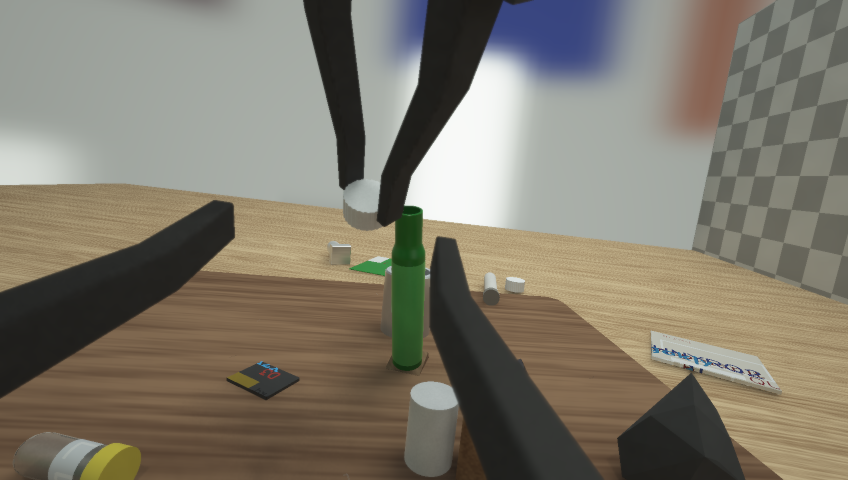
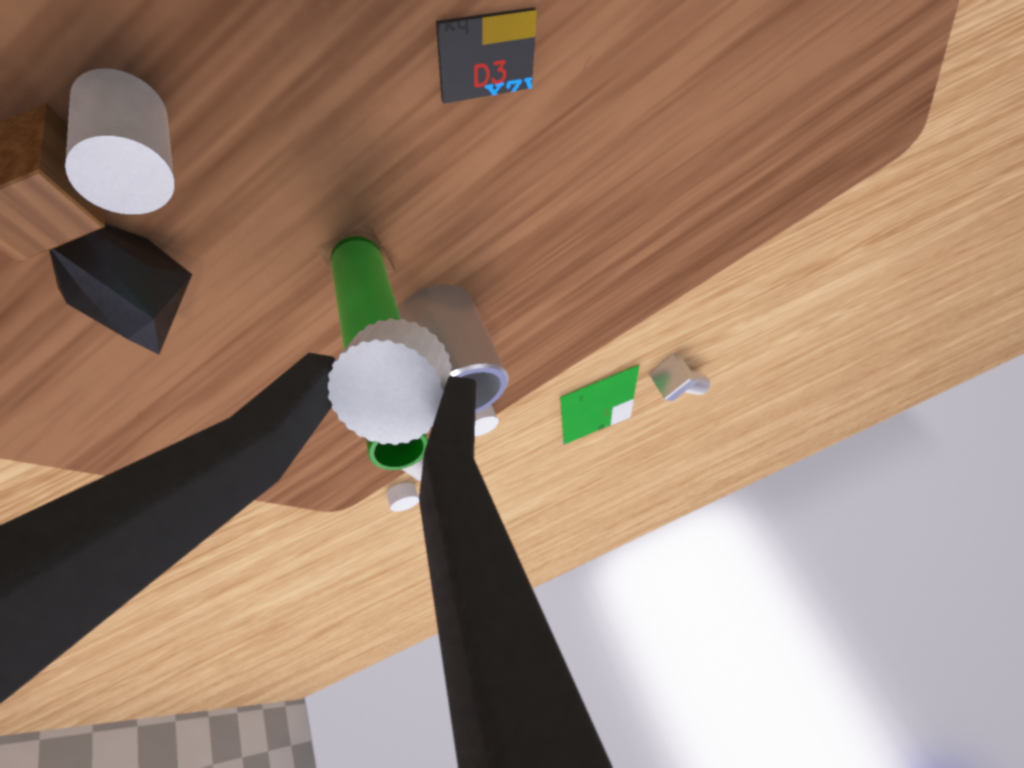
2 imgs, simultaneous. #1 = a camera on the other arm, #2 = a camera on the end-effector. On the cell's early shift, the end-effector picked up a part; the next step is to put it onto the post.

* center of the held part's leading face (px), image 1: (366, 213)
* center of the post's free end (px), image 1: (409, 210)
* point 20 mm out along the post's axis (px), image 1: (409, 174)
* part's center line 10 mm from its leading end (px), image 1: (367, 198)
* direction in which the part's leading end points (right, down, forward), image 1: [-0.15, 0.65, 0.74]
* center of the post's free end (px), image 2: (399, 450)
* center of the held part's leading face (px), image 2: (399, 369)
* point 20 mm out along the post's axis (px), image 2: (413, 511)
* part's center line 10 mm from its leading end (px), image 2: (388, 389)
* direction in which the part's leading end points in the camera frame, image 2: [0.03, -0.42, 0.91]
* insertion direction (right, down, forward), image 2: [-0.31, -0.63, 0.72]
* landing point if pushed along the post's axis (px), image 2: (393, 348)
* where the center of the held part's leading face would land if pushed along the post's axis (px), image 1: (367, 228)
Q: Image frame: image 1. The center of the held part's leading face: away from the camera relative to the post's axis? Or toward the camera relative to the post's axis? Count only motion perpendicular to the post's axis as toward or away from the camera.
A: toward
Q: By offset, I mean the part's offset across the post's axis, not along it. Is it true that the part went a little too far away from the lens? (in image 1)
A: No
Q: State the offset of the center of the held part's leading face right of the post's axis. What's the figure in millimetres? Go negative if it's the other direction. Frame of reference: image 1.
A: -22
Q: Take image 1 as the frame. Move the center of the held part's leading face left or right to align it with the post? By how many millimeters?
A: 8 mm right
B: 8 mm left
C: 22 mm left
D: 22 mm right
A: D
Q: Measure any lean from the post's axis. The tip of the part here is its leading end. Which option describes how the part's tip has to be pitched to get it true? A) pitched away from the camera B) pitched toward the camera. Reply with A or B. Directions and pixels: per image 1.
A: B
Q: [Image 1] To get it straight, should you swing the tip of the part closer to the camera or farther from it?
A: closer
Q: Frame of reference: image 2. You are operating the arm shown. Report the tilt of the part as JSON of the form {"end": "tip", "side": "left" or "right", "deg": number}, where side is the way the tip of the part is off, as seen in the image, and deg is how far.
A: {"end": "tip", "side": "right", "deg": 18.2}
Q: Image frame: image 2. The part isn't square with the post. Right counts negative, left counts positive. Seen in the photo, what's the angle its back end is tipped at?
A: 18.2°
